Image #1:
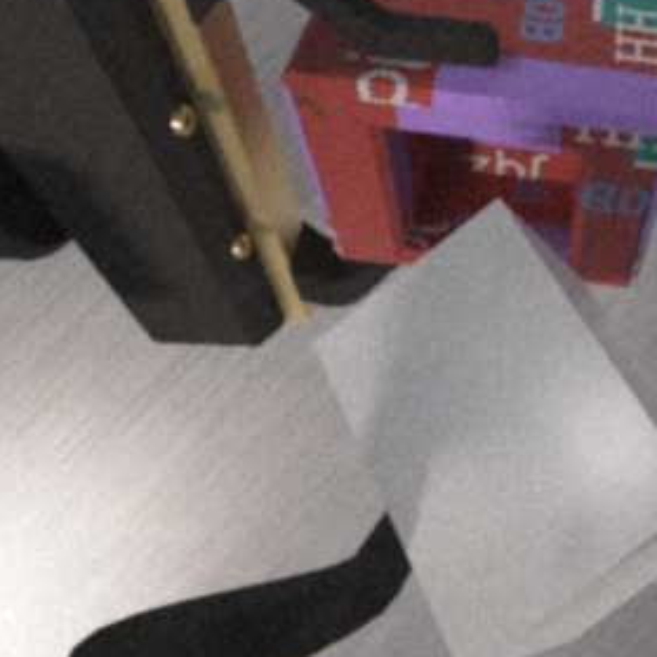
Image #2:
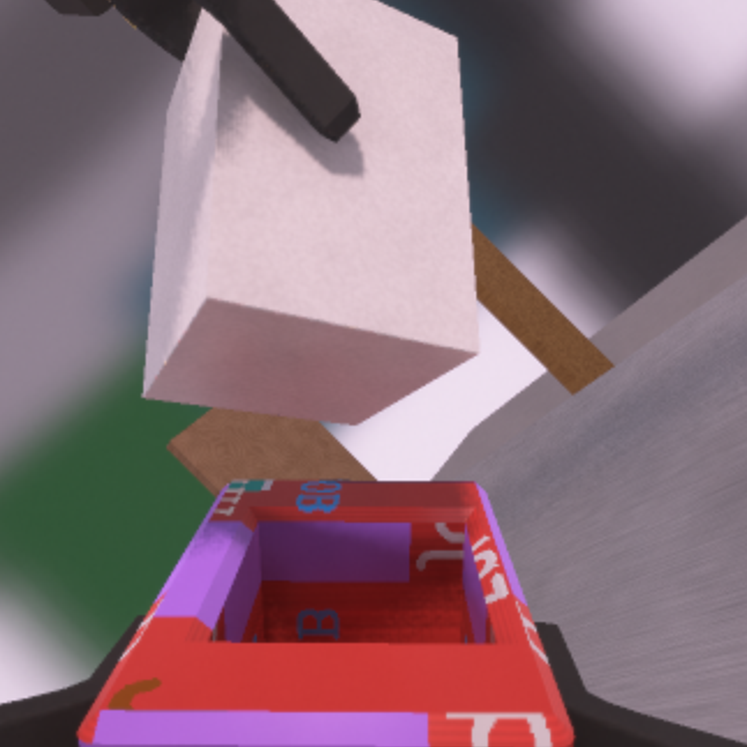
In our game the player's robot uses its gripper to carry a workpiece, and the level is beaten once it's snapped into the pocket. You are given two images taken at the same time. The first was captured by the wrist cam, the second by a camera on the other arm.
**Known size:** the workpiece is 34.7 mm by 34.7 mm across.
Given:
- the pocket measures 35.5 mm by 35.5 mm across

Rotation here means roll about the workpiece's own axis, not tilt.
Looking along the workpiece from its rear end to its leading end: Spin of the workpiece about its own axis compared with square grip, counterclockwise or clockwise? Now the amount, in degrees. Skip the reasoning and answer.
19° counterclockwise
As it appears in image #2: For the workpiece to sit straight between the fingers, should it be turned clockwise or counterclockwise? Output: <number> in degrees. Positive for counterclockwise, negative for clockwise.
19
